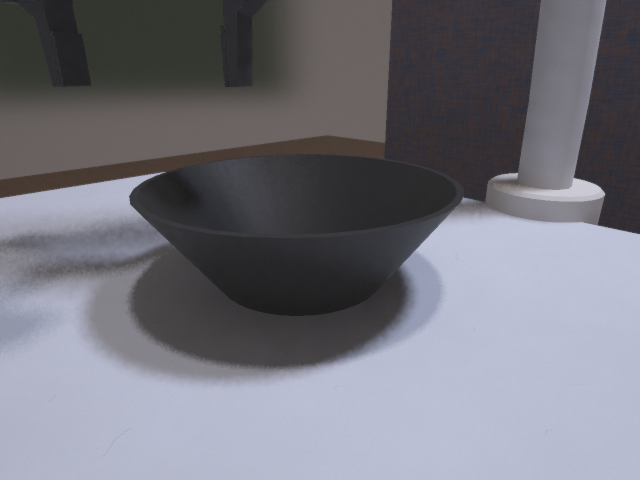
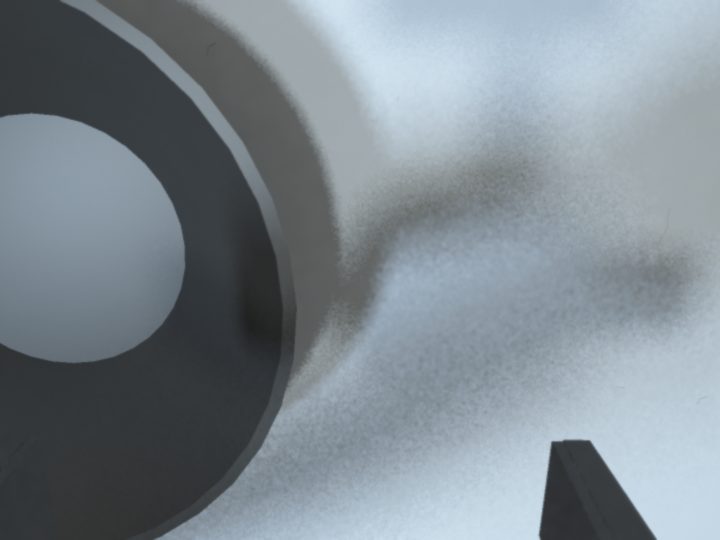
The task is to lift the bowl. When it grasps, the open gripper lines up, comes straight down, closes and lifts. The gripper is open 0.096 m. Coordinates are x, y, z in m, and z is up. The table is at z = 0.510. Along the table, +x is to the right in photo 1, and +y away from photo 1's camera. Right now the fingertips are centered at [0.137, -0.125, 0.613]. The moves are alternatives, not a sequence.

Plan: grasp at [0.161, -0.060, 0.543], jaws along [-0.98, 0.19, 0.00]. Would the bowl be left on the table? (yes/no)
yes

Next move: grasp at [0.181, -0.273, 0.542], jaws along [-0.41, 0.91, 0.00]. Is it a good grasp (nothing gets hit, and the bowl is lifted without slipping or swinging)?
No.

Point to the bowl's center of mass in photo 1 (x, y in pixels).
[300, 236]

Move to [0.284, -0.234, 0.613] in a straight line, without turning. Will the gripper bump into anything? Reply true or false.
false
